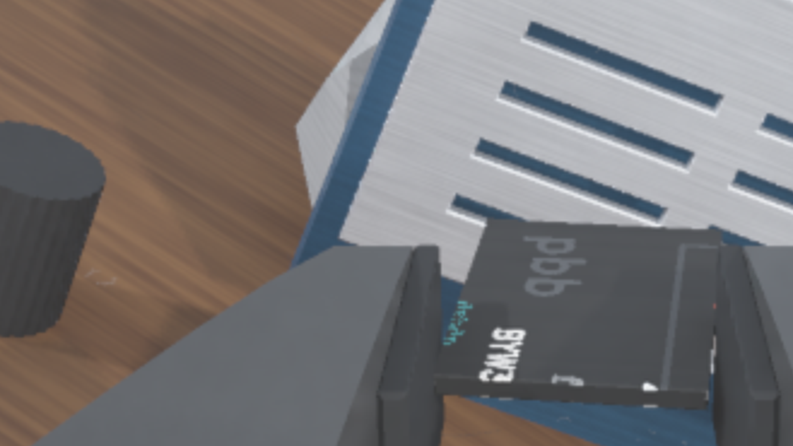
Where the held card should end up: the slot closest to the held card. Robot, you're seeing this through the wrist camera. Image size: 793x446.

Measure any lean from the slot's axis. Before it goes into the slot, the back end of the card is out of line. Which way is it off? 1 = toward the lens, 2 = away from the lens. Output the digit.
1
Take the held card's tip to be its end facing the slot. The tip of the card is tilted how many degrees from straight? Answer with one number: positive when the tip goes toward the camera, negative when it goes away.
-2.5°
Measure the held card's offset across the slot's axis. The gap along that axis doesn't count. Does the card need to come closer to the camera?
No.
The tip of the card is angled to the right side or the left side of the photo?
It is angled to the right side.
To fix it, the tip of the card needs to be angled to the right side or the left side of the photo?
It needs to be angled to the left side.
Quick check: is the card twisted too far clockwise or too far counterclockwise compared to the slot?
counterclockwise
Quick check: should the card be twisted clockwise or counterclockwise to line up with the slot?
clockwise
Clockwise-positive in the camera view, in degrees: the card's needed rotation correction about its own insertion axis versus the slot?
22.8°
